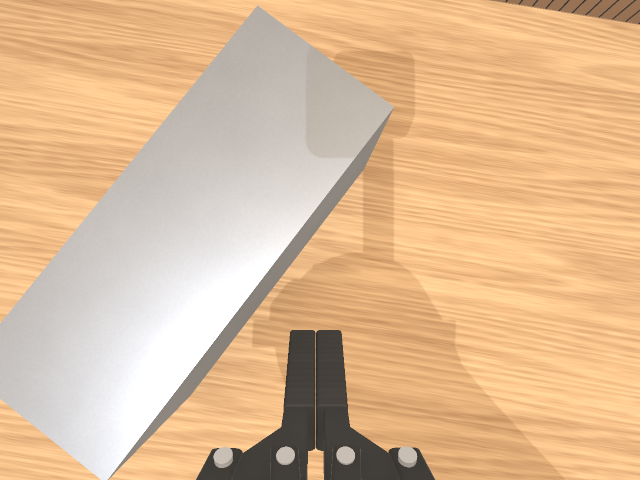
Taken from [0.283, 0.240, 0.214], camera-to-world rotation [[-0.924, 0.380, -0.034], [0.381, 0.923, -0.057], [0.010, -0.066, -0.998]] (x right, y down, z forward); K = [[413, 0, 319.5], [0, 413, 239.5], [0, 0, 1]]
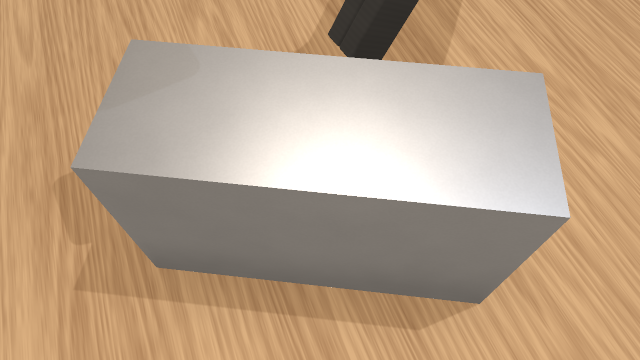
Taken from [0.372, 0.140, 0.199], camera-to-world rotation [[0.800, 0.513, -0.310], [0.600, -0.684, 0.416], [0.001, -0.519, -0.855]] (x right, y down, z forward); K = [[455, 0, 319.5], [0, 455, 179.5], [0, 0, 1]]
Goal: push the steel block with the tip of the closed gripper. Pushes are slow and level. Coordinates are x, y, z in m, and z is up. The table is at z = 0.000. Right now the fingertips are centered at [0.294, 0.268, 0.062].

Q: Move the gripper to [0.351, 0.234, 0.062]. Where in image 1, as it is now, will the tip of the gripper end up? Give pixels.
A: [135, 325]

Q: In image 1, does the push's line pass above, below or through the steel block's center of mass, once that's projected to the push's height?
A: Below it

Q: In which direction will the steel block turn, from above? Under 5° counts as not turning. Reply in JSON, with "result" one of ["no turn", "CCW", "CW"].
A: {"result": "CW"}
